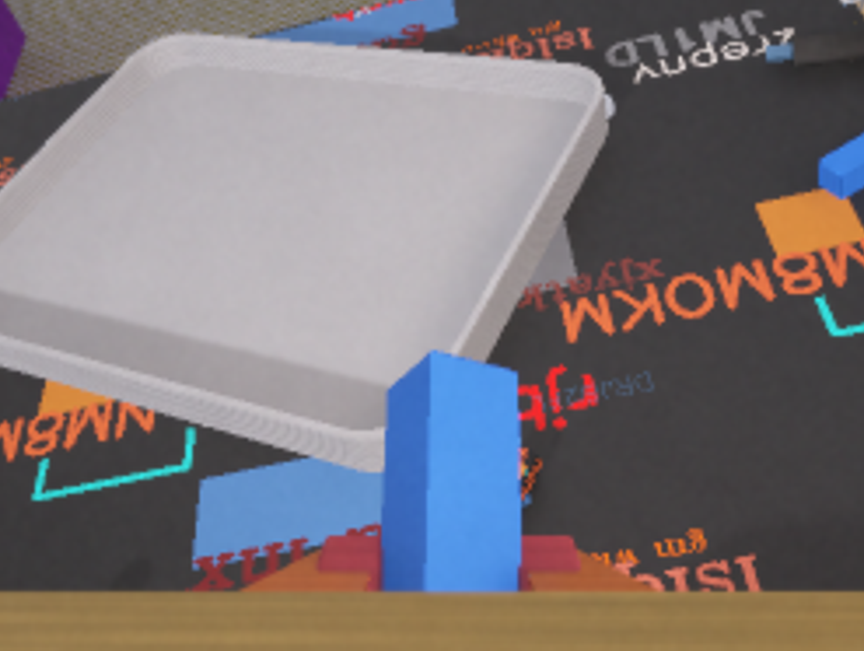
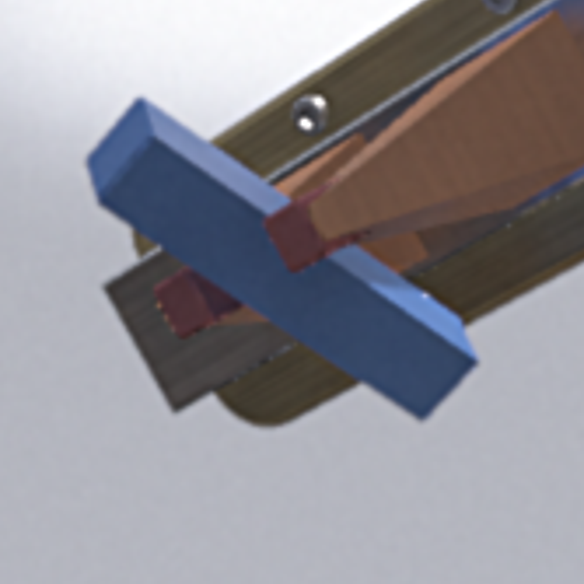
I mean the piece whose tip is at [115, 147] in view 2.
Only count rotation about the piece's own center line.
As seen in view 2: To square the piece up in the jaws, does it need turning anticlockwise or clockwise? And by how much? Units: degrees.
clockwise, 28 degrees
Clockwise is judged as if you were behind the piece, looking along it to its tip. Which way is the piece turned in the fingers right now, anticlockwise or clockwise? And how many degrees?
clockwise, 28 degrees
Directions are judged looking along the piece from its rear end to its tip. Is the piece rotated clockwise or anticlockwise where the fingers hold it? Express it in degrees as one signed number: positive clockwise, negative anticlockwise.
28
